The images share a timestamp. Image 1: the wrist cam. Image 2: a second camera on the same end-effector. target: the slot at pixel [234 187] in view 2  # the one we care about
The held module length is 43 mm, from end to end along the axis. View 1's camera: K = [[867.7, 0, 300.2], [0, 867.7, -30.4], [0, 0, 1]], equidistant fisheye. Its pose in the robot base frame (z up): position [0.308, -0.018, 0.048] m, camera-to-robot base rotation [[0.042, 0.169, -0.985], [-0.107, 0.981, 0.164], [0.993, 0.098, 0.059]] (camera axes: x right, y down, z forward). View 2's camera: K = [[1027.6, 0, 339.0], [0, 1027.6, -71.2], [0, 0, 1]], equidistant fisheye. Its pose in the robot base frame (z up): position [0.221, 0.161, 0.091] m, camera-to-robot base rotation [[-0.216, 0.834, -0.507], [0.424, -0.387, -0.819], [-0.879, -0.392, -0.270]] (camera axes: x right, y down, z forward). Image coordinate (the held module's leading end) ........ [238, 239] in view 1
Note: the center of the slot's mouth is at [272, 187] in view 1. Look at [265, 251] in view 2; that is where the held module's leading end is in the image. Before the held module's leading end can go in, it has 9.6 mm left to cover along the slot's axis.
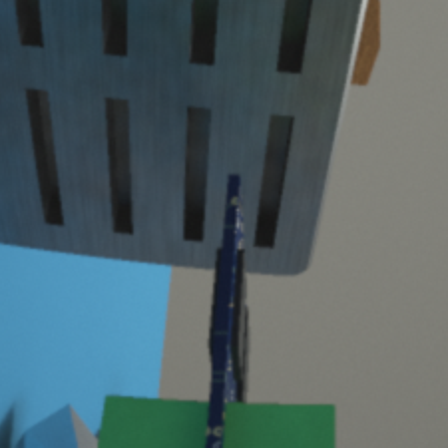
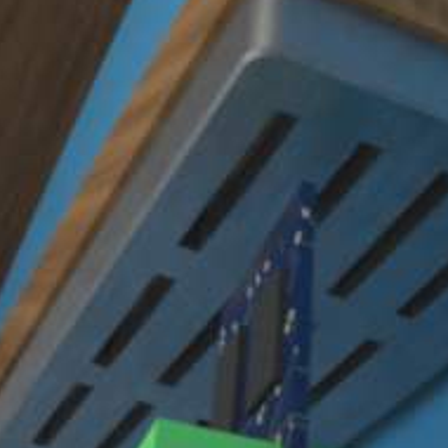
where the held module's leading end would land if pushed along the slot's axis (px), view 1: [242, 190]
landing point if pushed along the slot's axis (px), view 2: [269, 192]

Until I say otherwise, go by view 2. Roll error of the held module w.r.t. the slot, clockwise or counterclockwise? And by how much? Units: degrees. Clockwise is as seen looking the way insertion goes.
counterclockwise, 6 deg
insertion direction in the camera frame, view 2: [0.01, -0.58, 0.81]
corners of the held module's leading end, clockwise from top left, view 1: [228, 173], [240, 173], [247, 295], [237, 294]
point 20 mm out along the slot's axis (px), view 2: [220, 315]
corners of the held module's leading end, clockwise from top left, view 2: [302, 179], [316, 182], [233, 312], [222, 309]
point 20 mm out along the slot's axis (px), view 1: [267, 296]
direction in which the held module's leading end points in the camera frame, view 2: [0.01, -0.58, 0.81]
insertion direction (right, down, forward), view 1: [0.01, -0.58, 0.81]
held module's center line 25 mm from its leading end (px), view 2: [252, 430]
